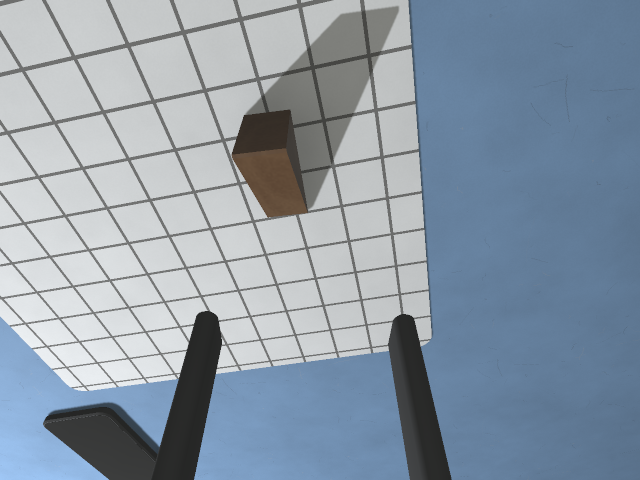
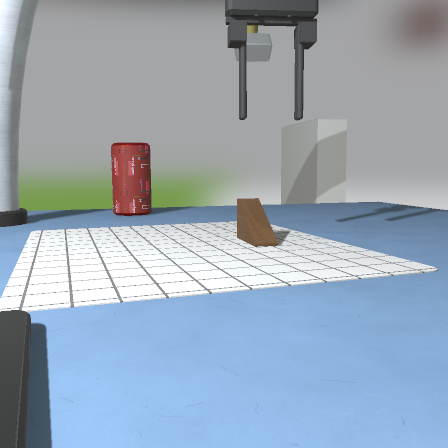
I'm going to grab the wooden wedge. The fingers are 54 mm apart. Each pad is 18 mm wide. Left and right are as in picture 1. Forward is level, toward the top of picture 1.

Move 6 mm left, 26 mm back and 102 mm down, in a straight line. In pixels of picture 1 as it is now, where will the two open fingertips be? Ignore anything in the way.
(249, 211) and (349, 213)

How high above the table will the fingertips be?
29 mm

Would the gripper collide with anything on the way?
No.
